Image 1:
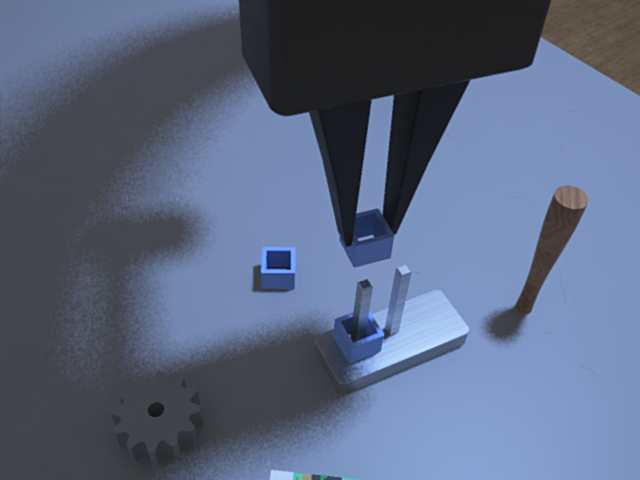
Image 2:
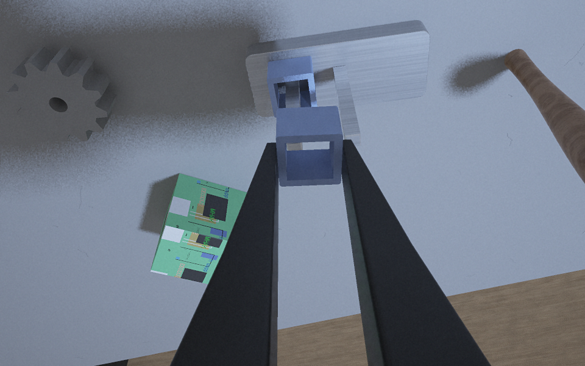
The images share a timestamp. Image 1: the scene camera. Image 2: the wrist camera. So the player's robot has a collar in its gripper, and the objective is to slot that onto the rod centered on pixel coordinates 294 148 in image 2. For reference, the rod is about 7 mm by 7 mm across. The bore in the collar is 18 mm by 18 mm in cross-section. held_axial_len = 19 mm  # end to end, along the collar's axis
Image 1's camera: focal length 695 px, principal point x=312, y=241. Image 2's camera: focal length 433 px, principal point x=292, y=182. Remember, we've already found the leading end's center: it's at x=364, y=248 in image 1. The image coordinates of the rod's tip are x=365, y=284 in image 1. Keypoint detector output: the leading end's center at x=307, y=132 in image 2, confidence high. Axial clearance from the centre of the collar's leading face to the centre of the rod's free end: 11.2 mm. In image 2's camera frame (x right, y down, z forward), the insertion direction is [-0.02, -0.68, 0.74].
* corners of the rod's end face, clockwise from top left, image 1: x=358, y=282, x=367, y=279, x=371, y=285, x=363, y=289
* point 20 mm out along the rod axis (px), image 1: x=368, y=262
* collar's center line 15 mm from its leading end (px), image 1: x=366, y=231
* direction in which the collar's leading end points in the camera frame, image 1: [-0.02, 0.68, 0.74]
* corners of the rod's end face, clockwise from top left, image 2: x=287, y=144, x=300, y=142, x=301, y=152, x=289, y=154
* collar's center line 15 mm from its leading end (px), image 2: x=309, y=154
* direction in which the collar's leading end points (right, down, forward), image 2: [-0.01, -0.66, 0.75]
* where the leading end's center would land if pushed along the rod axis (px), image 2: x=306, y=116
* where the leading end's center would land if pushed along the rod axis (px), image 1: x=363, y=260
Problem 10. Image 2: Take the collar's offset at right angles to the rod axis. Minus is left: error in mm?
6.0 mm
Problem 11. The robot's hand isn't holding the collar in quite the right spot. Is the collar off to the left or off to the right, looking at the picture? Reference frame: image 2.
It's off to the right.
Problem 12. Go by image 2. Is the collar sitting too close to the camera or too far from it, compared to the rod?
Too close
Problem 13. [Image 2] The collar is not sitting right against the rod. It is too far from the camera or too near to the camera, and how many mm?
Too near to the camera, by 17.0 mm.
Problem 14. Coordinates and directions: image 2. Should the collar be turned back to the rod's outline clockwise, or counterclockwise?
counterclockwise
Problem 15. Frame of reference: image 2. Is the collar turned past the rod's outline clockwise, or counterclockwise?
clockwise
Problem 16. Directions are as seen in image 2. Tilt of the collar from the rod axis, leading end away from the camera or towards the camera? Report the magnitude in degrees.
away, 1.1°
